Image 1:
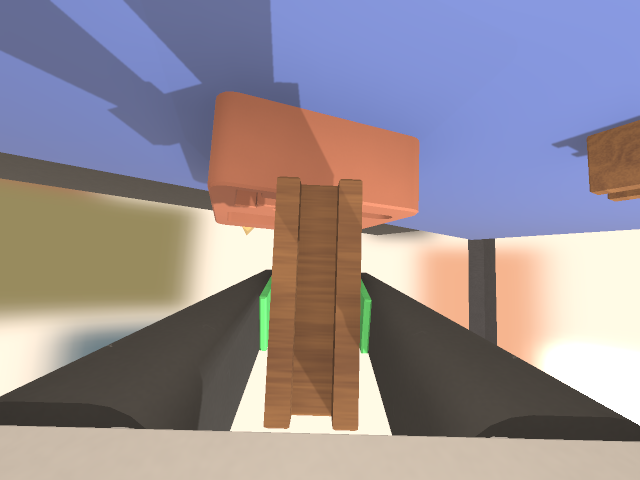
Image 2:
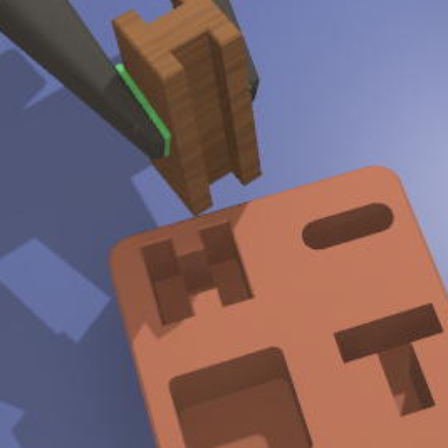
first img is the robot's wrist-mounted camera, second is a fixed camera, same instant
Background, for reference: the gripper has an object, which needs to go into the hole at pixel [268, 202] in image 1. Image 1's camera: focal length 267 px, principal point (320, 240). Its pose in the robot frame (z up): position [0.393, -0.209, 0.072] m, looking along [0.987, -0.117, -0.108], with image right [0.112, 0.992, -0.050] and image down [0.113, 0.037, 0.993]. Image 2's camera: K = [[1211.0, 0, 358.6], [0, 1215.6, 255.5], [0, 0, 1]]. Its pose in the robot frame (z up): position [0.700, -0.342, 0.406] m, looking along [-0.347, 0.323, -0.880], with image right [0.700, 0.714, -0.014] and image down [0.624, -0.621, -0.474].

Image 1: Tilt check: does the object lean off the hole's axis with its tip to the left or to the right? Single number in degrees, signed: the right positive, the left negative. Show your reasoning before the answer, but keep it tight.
Tip at (319, 189)
50 mm back along its center line: (314, 323)
If it were straight, that would be at (312, 323)
The difference has a component of 2.0 px to the right
At about 2.72 px/mm, that's 2.0 / 2.72 = 0.7 mm
Its rear end leans asin(0.7 / 50) = 1° that way, so its tip points to the left
Answer: -1

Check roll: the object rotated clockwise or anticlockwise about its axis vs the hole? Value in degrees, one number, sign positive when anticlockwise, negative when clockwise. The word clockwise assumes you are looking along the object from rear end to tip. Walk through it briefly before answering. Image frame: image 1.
Across its tip, its midline runs from (284, 188) to (354, 191)
Matched to the hole, that would run from (285, 185) to (351, 194)
So it's rolled about 19° anticlockwise
Answer: +19

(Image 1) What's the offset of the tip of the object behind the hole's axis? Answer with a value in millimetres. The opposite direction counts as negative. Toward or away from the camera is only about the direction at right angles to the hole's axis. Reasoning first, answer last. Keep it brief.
Image 1: tip at (319, 189), hole at (268, 202)
Image 2: tip at (206, 170), hole at (196, 271)
Let g be the gap along the axis, d the offset away from image 1's camera, and s the offset to the right in image 1
s ≈ 21.5 mm
In image 1 it looks -6.8 mm out along the axis: 0.97 g + 0.23 d - 0.02 s = -6.8
In image 2 it looks 33.6 mm out along the axis: 0.48 g - 0.85 d + 0.2 s = 33.6
Solving: g = 1.4 mm, d = -33.7 mm
Answer: -33.7
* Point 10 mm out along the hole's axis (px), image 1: (267, 222)
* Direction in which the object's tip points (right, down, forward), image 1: [0.04, -0.99, 0.11]
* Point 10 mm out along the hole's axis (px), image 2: (192, 257)
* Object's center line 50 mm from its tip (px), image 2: (188, 84)
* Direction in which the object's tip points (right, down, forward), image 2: [0.00, 0.48, 0.87]
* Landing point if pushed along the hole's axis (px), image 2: (206, 172)
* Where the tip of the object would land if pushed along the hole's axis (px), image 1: (319, 186)

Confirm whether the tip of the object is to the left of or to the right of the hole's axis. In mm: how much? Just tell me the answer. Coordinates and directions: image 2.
Right, 12.1 mm

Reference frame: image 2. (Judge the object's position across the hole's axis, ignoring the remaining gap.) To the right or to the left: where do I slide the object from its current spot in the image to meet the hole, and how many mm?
To the left, 12.1 mm
